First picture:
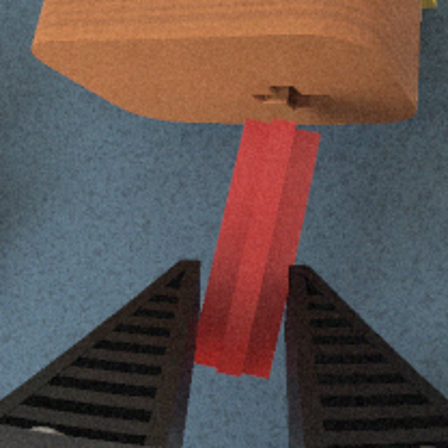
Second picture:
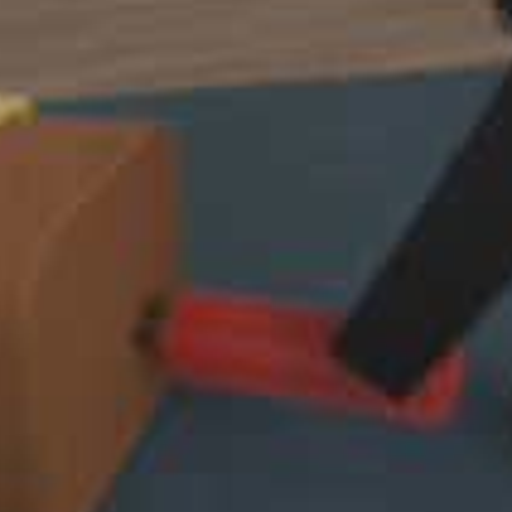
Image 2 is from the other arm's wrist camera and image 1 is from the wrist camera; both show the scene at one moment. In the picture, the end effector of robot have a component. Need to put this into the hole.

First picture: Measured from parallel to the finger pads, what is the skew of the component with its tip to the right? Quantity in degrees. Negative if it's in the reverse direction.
10
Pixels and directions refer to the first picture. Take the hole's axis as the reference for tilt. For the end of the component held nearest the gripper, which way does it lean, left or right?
left
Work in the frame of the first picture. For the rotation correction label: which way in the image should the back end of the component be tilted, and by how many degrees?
Right, 5°
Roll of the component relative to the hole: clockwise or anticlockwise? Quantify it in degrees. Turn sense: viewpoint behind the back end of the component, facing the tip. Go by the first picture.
clockwise, 24°
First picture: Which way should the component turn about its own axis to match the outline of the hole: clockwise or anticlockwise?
anticlockwise
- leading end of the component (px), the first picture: [282, 128]
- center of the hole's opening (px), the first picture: [293, 99]
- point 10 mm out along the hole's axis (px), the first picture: [287, 155]
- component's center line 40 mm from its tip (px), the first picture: [231, 358]
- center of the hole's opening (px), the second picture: [145, 326]
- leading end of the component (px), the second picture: [176, 332]
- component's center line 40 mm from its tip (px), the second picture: [441, 374]
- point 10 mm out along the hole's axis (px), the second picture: [209, 333]
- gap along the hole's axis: 5 mm
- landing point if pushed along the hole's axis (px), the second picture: [142, 328]
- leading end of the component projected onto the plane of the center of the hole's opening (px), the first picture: [286, 98]
